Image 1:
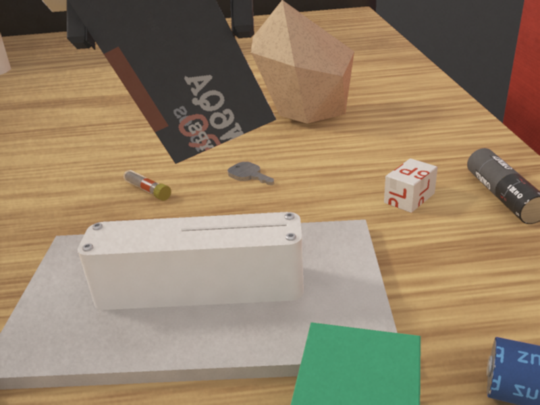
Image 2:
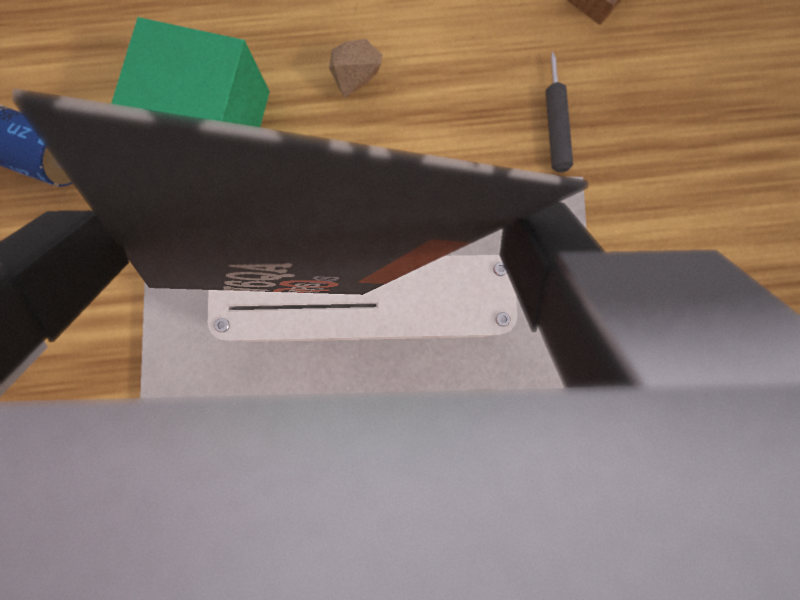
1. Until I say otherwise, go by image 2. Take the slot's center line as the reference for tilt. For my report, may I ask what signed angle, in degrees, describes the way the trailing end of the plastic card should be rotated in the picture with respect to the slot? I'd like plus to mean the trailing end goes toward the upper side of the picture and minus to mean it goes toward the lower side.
-2°
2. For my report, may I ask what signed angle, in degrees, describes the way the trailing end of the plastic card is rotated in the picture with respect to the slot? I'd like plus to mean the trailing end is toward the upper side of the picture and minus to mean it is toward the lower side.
+2°
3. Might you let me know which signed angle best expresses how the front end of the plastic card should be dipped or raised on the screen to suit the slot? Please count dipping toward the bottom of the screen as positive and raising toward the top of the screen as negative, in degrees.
-2°
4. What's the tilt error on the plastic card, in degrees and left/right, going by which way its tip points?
22° left
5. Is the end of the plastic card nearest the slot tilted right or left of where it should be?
left
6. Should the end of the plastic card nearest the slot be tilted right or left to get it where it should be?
right
